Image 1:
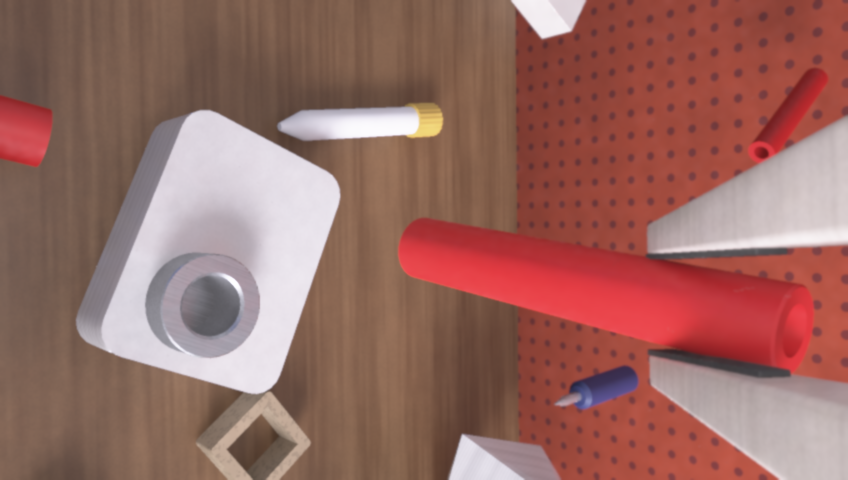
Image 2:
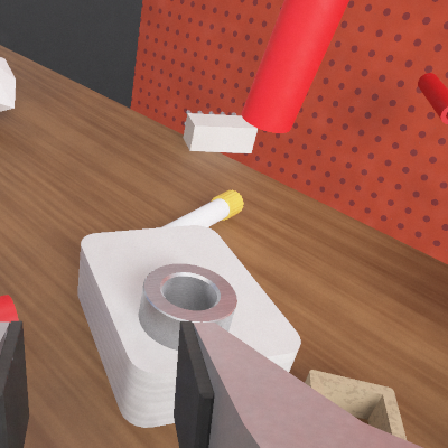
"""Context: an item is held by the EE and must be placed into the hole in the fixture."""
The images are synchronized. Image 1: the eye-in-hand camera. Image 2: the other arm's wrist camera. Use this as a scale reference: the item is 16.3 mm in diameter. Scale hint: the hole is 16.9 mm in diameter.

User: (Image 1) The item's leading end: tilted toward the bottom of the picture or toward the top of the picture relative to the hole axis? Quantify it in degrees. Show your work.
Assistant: Leading end at (421, 247)
50 mm back along its center line: (573, 281)
If it were straight, that would be at (570, 252)
The difference has a component of 28.2 px toward the bottom of the picture
At about 4.63 px/mm, that's 28.2 / 4.63 = 6.1 mm
Its tail end leans asin(6.1 / 50) = 7° that way, so its leading end points toward the top of the picture
So: up, 7°

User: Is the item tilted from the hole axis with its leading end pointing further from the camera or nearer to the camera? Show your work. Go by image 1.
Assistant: If it were straight, the item would be seen about 40° from end-on
It's seen about 42° from end-on
Its tail end leans 42 - 40 = 2° further from the camera, so its leading end points nearer to the camera
So: nearer

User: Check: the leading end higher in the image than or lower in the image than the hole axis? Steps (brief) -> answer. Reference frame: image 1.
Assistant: Leading end at (421, 247), hole at (213, 306)
Gap along the axis ≈ 41.2 mm
Pushed straight in, it lands at (337, 244)
Its miss has a component of 72.8 px toward the top of the picture
Scale that way ≈ 3.42 px/mm
Offset = 72.8 / 3.42 = 21.3 mm
So: higher

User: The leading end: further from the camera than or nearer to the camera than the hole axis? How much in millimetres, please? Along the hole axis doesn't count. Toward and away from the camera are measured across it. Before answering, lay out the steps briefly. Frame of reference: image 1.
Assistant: Image 1: leading end at (421, 247), hole at (213, 306)
Image 2: leading end at (265, 120), hole at (190, 290)
Let g be the gap along the axis, d the offset away from image 1's camera, and s the offset downward in image 1
s ≈ -21.3 mm
In image 1 it looks 49.1 mm out along the axis: 0.41 g + 0.9 d + 0.11 s = 49.1
In image 2 it looks 58.3 mm out along the axis: 0.8 g + 0.43 d - 0.42 s = 58.3
Solving: g = 41.0 mm, d = 38.5 mm
So: further, 38.5 mm
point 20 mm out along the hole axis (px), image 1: (246, 312)
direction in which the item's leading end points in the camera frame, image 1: [-0.66, -0.14, 0.74]
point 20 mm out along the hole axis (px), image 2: (202, 235)
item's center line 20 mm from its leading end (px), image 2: (292, 58)
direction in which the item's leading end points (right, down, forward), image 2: [-0.18, 0.74, 0.64]
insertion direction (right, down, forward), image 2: [-0.08, 0.81, 0.59]
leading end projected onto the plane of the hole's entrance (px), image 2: (236, 229)

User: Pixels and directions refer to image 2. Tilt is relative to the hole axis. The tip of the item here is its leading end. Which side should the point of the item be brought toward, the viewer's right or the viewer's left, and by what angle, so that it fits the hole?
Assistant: The viewer's right, 7°

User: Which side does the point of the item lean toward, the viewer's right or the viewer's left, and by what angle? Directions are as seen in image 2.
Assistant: The viewer's left, 7°
